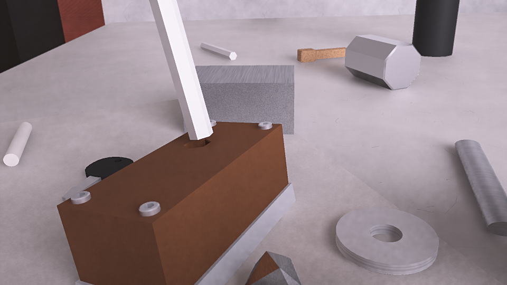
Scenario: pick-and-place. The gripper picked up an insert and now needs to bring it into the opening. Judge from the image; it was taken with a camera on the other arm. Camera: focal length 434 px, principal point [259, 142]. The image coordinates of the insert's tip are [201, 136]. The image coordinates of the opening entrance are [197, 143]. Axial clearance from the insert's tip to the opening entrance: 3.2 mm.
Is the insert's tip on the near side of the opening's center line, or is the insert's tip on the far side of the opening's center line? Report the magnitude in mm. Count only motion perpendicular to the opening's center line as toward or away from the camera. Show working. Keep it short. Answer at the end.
Tip at [201, 136], opening at [197, 143]
Gap along the axis ≈ 3.2 mm
Pushed straight in, it lands at [203, 143]
Its miss has a component of 0.9 px to the near side
Scale that way ≈ 0.75 px/mm
Offset = 0.9 / 0.75 = 1.2 mm
Answer: 1.2 mm to the near side
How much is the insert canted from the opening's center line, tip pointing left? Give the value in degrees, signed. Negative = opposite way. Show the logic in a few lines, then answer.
Tip at [201, 136]
50 mm back along its center line: [167, 14]
If it were straight, that would be at [179, 12]
The difference has a component of 12.9 px left
At about 2.64 px/mm, that's 12.9 / 2.64 = 4.9 mm
Its back end leans asin(4.9 / 50) = 6° that way, so its tip points right
Answer: -6
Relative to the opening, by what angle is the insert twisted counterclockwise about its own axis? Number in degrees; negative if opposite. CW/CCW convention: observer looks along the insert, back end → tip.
17
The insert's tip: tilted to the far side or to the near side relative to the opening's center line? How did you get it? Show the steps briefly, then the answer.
If it were straight, the insert would be seen about 72° from end-on
It's seen about 77° from end-on
Its back end leans 77 - 72 = 5° to the far side, so its tip points to the near side
Answer: Near side
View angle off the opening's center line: 72°
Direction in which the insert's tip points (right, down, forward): [0.23, 0.94, 0.26]
